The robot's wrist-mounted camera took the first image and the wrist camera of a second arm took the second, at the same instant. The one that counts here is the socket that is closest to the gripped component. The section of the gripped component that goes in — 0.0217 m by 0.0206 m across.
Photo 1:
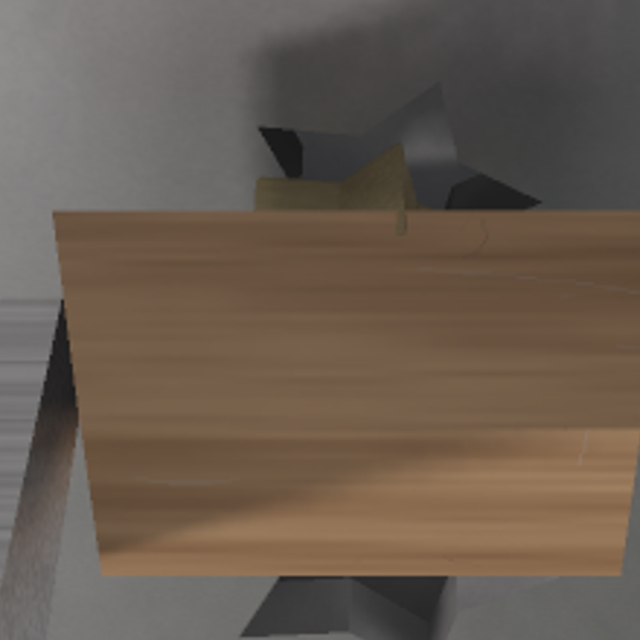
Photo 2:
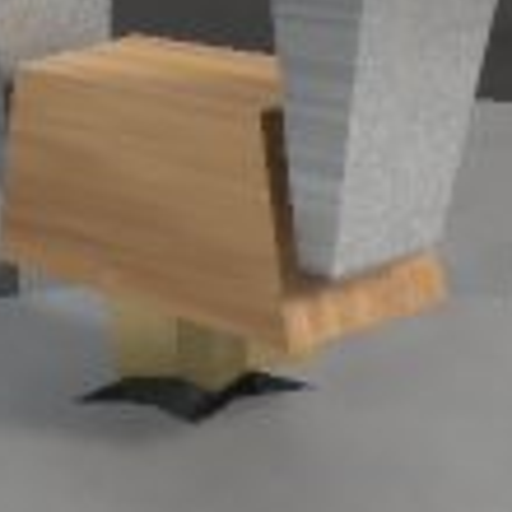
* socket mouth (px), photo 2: [190, 381]
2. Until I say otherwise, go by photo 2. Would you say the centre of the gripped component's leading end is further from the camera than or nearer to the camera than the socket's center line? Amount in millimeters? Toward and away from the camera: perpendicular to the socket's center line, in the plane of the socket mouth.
1.0 mm nearer
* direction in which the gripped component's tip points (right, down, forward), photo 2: [0.13, 0.92, 0.36]
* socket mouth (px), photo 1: [386, 200]
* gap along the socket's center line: 2.9 mm
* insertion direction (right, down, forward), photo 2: [0.11, 0.92, 0.36]
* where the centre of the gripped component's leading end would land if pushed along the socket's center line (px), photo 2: [212, 383]
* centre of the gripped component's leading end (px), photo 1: [361, 231]
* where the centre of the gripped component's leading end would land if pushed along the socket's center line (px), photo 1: [361, 211]
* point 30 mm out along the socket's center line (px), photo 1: [385, 446]
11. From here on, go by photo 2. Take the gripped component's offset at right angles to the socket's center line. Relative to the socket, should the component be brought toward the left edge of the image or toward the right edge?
It should be brought toward the left edge.
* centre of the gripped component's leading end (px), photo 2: [211, 359]
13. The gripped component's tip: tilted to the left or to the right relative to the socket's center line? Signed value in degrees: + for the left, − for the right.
-1.2
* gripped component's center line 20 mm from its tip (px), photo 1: [361, 388]
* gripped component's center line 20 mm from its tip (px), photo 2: [199, 185]
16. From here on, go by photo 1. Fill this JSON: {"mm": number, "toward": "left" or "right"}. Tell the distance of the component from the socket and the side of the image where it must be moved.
{"mm": 2.3, "toward": "right"}
